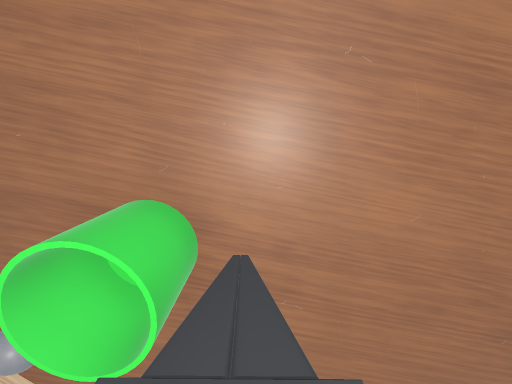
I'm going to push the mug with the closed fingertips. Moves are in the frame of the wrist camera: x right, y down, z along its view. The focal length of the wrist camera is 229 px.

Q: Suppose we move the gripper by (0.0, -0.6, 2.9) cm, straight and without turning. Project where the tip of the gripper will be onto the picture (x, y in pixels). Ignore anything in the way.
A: (244, 243)

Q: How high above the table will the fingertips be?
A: 4.1 cm

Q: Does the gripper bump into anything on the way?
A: No
